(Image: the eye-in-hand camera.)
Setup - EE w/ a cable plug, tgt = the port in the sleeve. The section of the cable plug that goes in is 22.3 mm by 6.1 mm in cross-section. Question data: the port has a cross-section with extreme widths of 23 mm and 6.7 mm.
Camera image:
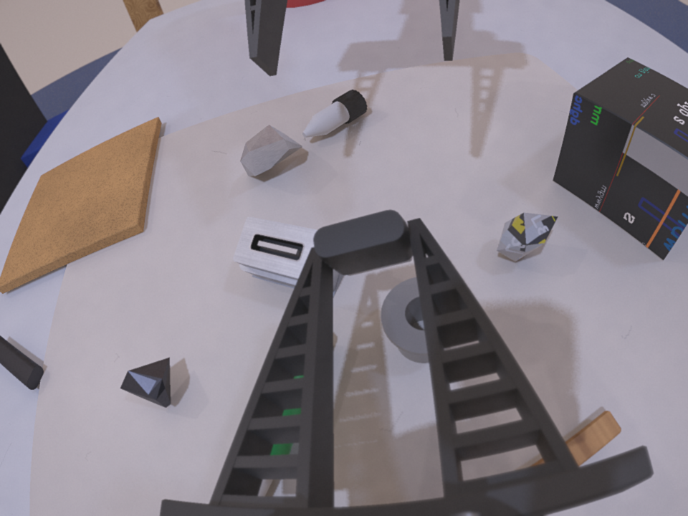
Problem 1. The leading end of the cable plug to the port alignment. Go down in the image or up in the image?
up

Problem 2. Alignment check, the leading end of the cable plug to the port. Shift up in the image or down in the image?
up

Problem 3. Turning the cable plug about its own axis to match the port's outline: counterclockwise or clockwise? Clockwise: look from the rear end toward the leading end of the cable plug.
clockwise

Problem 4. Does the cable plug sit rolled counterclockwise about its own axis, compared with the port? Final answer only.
yes

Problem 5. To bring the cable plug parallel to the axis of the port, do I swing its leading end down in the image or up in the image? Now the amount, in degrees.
1 deg down

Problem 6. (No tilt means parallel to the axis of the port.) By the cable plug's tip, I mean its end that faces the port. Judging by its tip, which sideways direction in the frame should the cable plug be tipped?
Right

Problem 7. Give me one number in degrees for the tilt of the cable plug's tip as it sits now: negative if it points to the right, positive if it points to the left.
+2°

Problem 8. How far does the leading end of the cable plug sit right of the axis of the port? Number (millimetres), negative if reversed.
42

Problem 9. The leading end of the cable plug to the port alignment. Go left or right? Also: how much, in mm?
42 mm left
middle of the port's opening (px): (275,246)
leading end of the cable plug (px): (378,260)
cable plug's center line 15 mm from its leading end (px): (368,248)
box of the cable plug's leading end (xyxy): [344, 243, 413, 276]
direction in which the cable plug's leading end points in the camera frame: [0.26, 0.24, 0.93]
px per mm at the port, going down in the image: 2.5
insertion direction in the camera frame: [0.29, 0.25, 0.92]
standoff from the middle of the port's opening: 8 mm
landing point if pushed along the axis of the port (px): (382,265)
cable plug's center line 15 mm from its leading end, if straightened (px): (367,247)
